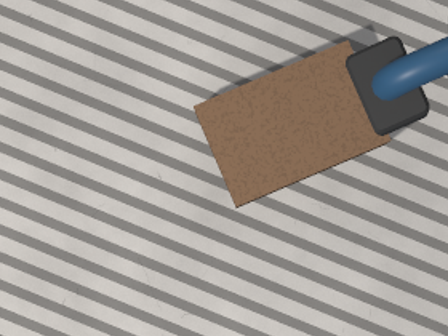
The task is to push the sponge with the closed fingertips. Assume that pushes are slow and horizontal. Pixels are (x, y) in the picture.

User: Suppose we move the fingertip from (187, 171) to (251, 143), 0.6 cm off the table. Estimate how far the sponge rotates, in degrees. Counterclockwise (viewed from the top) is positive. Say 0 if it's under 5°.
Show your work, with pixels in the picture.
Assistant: In the picture, it goes mostly right.
The center of mass is at (291, 125).
The push's line passes through the center of mass.
Pushing right, through the center of mass, slides it with almost no turn.
Answer: 0
